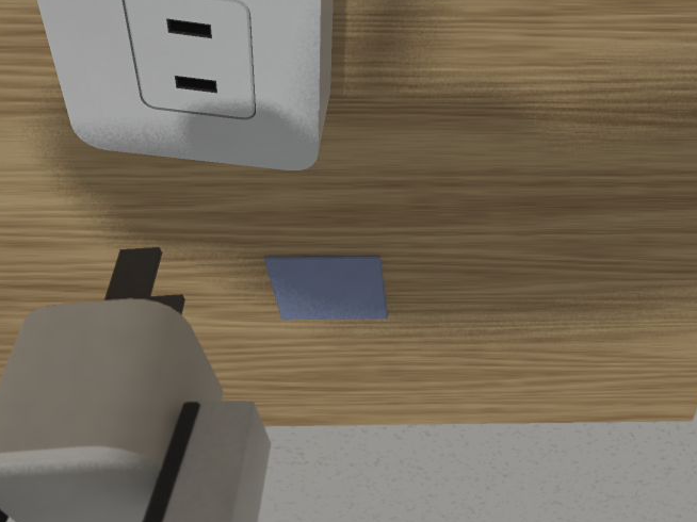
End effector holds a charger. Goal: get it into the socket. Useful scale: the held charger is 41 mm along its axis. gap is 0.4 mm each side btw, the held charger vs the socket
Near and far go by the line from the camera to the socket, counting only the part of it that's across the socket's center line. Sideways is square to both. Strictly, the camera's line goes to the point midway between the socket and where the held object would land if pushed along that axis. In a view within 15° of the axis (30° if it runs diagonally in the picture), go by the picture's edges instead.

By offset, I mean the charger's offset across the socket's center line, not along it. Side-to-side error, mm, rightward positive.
6.9 mm

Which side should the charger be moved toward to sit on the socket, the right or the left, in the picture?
left

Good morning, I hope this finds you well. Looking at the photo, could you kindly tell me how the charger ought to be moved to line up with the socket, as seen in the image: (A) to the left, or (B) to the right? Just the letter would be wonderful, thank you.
A

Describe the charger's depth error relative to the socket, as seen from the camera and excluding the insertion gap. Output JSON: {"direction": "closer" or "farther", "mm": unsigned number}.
{"direction": "farther", "mm": 14.4}

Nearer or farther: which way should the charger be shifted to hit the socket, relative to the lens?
Nearer

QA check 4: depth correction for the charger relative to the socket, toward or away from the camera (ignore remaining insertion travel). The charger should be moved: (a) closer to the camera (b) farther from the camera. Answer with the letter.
a

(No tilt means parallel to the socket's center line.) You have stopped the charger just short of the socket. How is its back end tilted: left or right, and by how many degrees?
Right, 3°

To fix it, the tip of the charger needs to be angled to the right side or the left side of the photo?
It needs to be angled to the right side.

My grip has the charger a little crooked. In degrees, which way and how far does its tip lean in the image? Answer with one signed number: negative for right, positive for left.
3°

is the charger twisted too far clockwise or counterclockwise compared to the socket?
counterclockwise
